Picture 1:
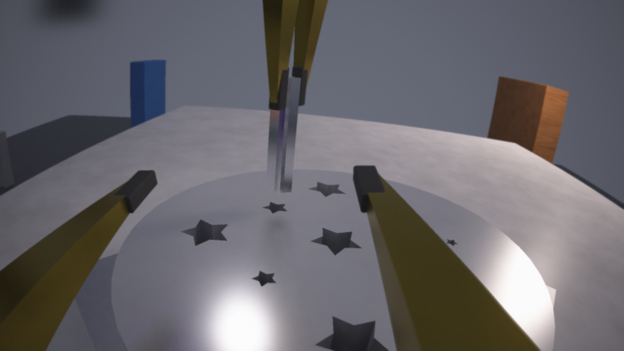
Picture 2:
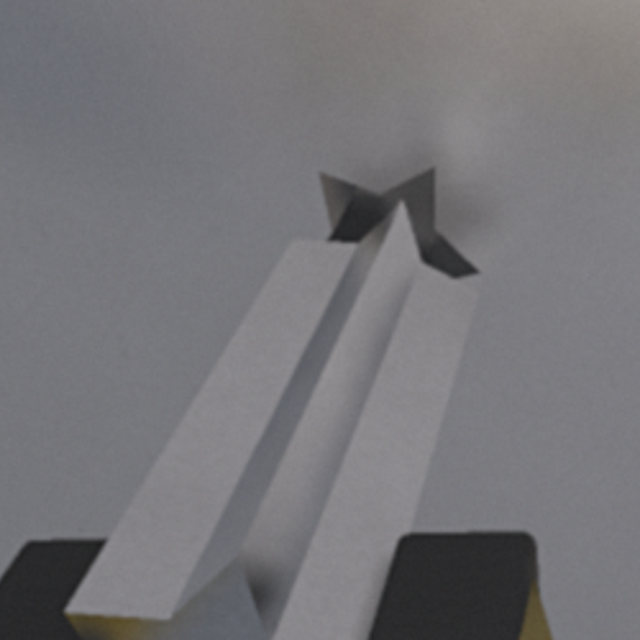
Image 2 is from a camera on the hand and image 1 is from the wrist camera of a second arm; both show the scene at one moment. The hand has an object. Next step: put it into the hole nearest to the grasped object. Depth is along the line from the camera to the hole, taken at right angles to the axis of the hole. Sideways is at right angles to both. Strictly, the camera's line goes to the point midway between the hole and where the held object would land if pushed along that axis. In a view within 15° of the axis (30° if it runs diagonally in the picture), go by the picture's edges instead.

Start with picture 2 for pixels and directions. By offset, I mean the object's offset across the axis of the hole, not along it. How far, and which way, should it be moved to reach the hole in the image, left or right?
1 mm left

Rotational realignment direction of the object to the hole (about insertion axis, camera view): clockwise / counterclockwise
clockwise

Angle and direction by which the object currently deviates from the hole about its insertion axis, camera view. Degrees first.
16.8° counterclockwise
